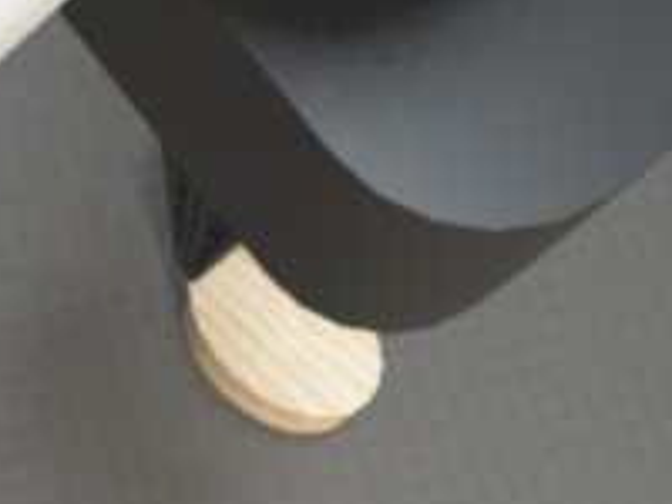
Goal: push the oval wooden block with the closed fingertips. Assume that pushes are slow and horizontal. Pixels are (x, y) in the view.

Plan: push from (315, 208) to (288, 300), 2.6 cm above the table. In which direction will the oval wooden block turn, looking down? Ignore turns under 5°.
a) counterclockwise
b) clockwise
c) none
c
